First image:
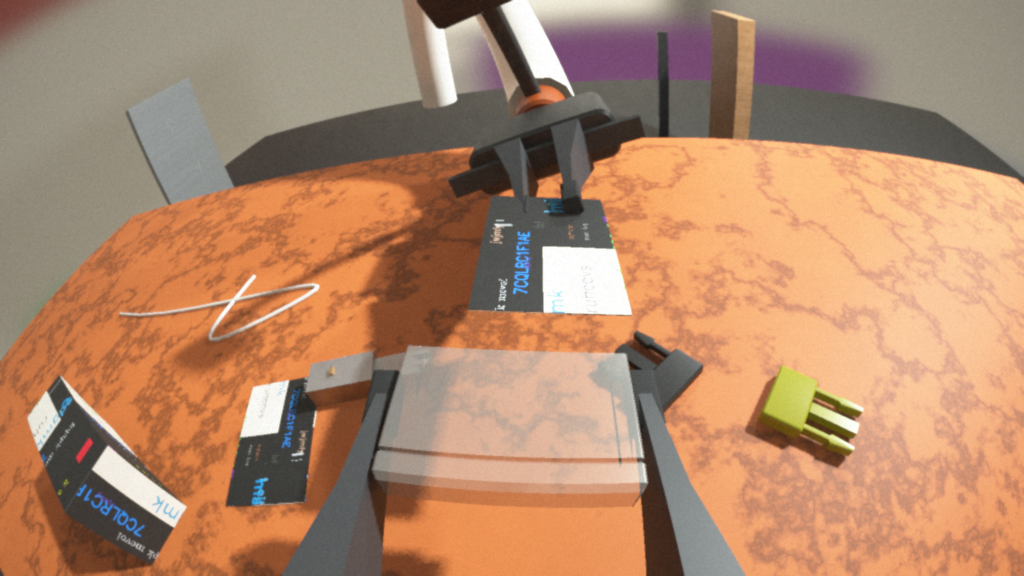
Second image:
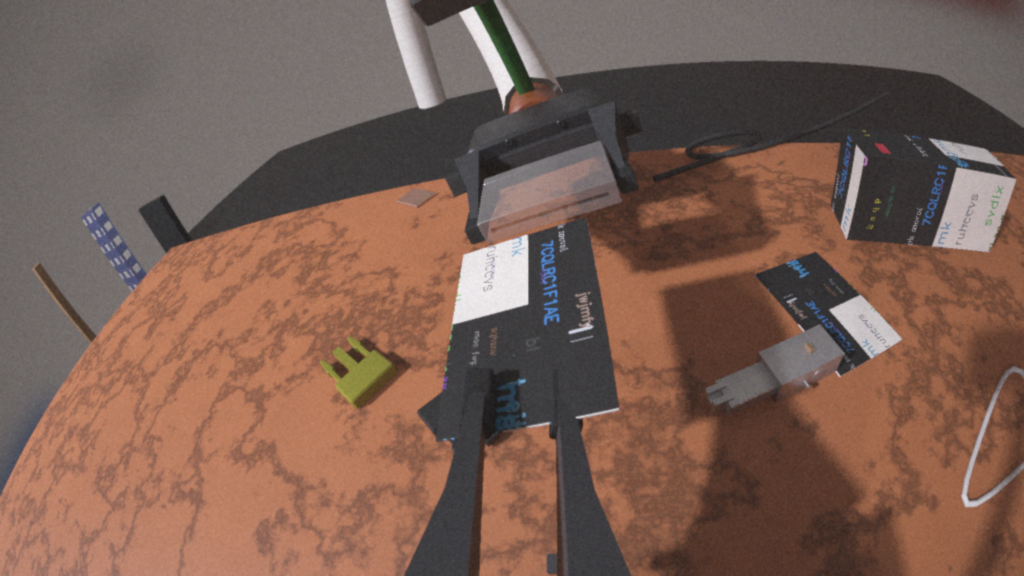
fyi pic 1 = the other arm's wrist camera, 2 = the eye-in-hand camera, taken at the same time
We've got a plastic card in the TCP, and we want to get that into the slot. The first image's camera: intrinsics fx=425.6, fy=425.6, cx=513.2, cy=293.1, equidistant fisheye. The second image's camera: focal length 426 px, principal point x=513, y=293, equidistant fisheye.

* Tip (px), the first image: x=550, y=313
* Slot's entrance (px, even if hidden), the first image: x=516, y=363
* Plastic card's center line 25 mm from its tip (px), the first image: x=549, y=268
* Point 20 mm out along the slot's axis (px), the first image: x=518, y=319
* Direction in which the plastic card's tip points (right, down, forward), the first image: [-0.05, 0.62, -0.78]
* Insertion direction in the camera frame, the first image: [-0.05, 0.62, -0.78]
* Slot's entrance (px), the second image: x=548, y=212
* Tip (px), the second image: x=523, y=236
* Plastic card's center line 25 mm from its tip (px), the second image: x=522, y=277
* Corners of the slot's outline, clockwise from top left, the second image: x=490, y=229, x=608, y=191, x=609, y=196, x=492, y=233
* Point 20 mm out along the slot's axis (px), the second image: x=550, y=239
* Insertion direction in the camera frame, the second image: [0.02, -0.69, 0.72]
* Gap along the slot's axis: 18.6 mm
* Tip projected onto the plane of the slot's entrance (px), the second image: x=523, y=212
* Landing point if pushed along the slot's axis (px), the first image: x=551, y=354
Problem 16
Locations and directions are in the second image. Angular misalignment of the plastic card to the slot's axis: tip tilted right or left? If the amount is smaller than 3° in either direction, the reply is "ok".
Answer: ok
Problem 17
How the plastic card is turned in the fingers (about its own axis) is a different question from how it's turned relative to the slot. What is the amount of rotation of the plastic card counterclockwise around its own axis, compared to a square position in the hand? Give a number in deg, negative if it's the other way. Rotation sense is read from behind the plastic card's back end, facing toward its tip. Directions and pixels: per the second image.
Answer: +22
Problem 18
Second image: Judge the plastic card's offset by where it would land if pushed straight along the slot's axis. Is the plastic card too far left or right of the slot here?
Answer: left
